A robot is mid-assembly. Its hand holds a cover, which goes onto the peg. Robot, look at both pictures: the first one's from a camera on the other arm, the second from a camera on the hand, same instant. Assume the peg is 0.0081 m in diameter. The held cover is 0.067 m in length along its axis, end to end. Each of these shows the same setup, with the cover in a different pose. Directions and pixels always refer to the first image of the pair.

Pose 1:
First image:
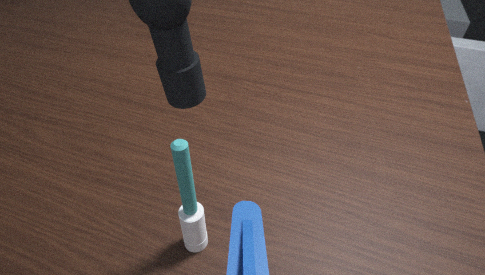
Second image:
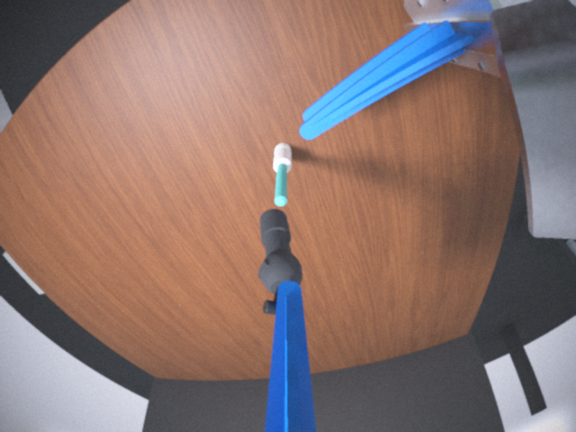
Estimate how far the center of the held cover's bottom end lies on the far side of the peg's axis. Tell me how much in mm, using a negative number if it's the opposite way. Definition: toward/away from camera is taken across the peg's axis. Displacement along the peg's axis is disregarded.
-3
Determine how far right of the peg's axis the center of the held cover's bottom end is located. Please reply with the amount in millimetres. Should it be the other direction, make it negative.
6
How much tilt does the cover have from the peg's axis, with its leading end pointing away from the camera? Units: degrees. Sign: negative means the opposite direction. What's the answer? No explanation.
5

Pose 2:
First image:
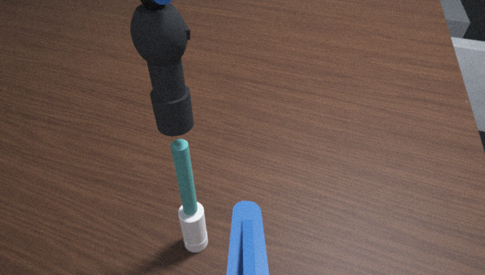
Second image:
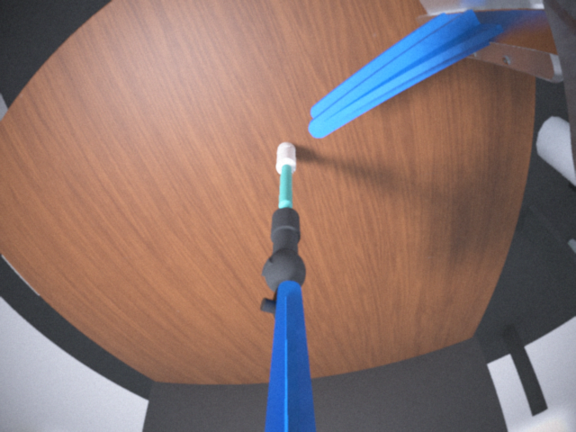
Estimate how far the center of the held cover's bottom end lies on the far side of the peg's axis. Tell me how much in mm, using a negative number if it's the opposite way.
0
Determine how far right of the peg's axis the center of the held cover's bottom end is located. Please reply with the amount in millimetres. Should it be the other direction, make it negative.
0
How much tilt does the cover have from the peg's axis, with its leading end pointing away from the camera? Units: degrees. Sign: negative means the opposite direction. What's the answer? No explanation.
0

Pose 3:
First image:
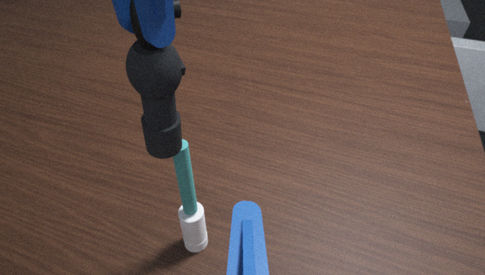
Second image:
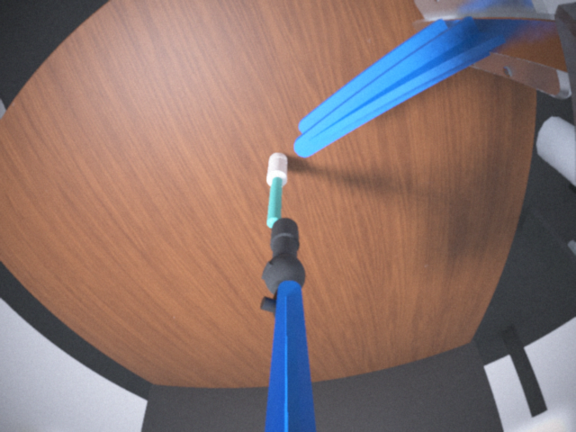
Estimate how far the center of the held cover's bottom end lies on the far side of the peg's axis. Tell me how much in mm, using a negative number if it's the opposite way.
-2
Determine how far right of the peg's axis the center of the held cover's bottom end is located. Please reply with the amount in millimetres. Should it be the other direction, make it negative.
-6
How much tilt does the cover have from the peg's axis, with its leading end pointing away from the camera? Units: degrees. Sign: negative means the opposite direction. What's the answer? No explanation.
7
